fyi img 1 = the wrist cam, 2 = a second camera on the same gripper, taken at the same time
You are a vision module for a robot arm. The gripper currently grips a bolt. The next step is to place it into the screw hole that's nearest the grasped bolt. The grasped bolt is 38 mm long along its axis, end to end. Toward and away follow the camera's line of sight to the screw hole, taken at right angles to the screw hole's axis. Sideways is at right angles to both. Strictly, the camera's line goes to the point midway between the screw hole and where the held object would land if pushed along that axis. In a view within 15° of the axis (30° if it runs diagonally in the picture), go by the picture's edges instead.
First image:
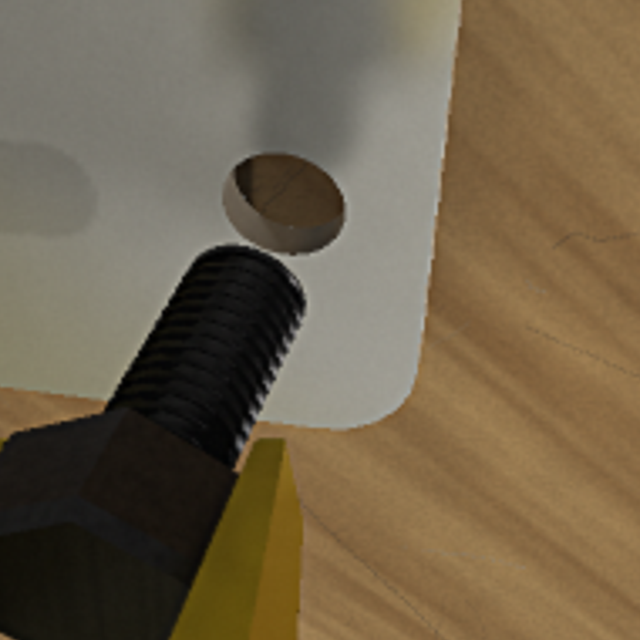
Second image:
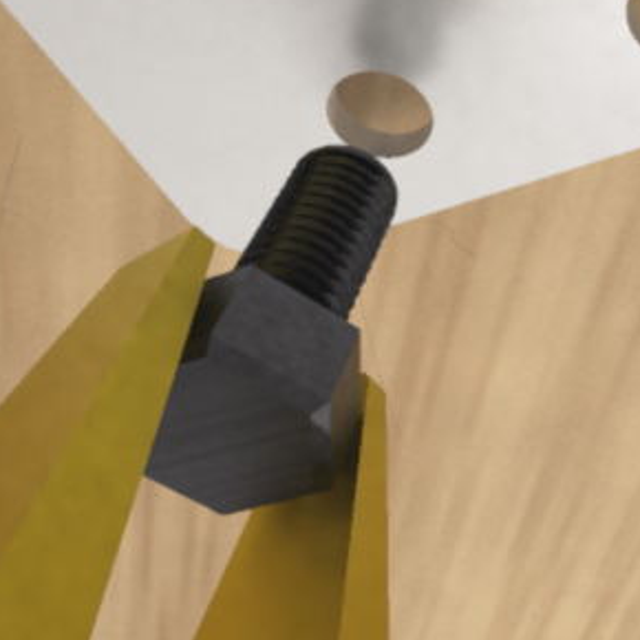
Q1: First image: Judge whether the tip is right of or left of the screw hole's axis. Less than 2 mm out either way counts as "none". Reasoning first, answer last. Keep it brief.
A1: Tip at (247, 291), screw hole at (284, 205)
Gap along the axis ≈ 14.4 mm
Pushed straight in, it lands at (277, 208)
Its miss has a component of 5.0 px left
Scale that way ≈ 9.92 px/mm
Offset = 5.0 / 9.92 = 0.5 mm
Final answer: none

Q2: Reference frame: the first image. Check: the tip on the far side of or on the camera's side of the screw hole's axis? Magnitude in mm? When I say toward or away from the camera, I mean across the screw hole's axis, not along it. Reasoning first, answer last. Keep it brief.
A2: The first image: tip at (247, 291), screw hole at (284, 205)
The second image: tip at (347, 187), screw hole at (380, 116)
Let g be the gap along the axis, d the offset away from the first image's camera, and s the offset to the right in the first image
s ≈ -0.5 mm
In the first image it looks 9.0 mm out along the axis: 0.59 g + 0.81 d = 9.0
In the second image it looks -0.8 mm across the axis (right is positive): -0.86 d + 0.51 s = -0.8
Solving: g = 14.4 mm, d = 0.6 mm
Final answer: Far side, 0.6 mm

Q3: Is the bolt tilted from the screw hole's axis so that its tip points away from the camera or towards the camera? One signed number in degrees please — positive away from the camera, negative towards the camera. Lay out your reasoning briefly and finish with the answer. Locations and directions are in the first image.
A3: Tip at (247, 291)
30 mm back along its center line: (126, 521)
If it were straight, that would be at (164, 523)
The difference has a component of 10.7 px away from the camera
At about 8.36 px/mm, that's 10.7 / 8.36 = 1.3 mm
Its back end leans asin(1.3 / 30) = 2° that way, so its tip points towards the camera
Final answer: -2

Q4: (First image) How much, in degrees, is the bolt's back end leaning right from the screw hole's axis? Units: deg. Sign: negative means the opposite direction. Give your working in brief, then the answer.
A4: Tip at (247, 291)
30 mm back along its center line: (126, 521)
If it were straight, that would be at (164, 523)
The difference has a component of 36.5 px left
At about 13.27 px/mm, that's 36.5 / 13.27 = 2.8 mm
Its back end leans asin(2.8 / 30) = 5° that way, so its tip points right
Final answer: -5
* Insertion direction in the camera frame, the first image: [0.00, -0.63, 0.77]
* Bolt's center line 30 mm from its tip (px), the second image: (250, 372)
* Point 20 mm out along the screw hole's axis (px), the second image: (342, 223)
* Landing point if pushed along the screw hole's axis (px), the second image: (373, 113)
